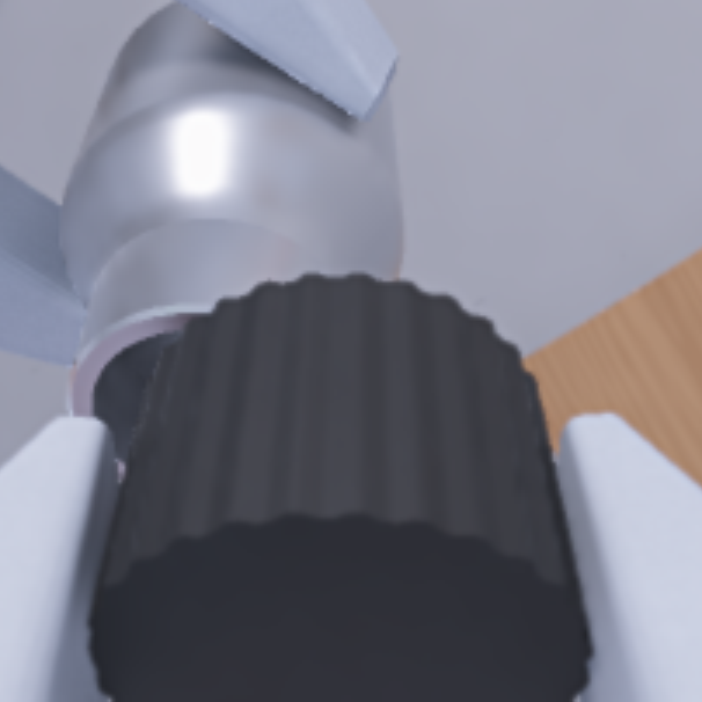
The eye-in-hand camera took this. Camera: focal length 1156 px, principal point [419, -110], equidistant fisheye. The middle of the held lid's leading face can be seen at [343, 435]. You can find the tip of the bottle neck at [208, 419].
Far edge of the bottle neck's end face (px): [208, 509]
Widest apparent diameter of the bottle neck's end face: 277 px
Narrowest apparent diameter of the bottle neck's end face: 194 px
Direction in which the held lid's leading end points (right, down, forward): [-0.04, -0.25, 0.97]
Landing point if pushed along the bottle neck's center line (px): [341, 364]
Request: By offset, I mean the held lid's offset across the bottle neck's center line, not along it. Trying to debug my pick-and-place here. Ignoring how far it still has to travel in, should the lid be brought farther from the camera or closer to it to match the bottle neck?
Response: Farther
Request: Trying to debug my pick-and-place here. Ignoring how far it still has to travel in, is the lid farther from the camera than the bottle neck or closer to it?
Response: Closer
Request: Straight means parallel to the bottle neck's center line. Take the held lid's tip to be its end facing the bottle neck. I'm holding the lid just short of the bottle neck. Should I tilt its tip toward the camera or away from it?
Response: Toward the camera.
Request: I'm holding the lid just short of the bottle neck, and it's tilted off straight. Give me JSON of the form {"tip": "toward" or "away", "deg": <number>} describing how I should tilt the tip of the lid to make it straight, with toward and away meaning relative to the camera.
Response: {"tip": "toward", "deg": 3}
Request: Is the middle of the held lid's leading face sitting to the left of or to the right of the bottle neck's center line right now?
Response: Right
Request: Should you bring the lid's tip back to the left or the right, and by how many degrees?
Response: The left, 2°
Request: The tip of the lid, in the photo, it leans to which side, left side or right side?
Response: right
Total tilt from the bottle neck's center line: 3 degrees
